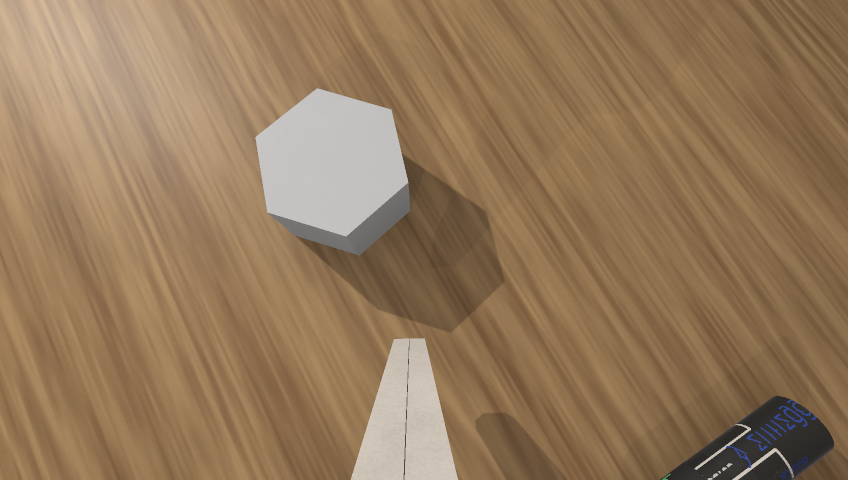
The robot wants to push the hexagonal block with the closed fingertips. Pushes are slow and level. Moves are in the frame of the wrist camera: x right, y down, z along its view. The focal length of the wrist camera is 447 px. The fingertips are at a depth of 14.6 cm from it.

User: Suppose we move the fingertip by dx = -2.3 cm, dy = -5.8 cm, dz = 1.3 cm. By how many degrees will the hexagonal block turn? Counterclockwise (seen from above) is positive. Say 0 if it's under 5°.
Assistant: 0
